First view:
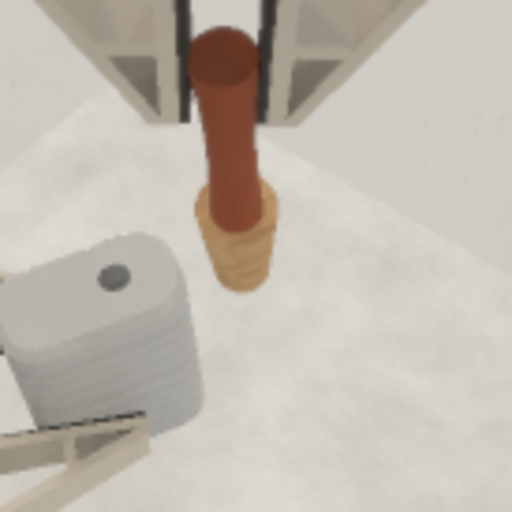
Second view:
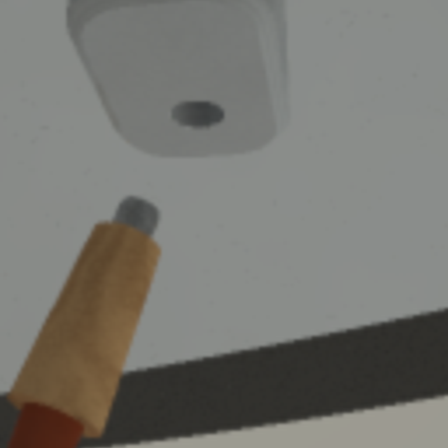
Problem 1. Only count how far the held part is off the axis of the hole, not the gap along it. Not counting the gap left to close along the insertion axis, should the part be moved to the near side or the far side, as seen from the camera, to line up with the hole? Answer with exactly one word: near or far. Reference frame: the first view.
far

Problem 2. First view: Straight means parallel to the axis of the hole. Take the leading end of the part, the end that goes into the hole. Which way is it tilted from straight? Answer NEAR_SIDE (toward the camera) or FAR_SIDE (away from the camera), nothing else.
FAR_SIDE

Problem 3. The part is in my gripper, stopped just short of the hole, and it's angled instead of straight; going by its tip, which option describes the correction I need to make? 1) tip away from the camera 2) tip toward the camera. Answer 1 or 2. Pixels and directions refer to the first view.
2

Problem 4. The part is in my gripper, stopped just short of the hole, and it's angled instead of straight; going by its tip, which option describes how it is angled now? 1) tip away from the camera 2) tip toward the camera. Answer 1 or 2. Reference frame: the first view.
1

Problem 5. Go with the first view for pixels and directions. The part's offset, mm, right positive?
22 mm

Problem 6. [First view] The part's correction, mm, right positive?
-22 mm

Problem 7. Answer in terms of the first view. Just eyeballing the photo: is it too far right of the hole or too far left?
It's too far right.
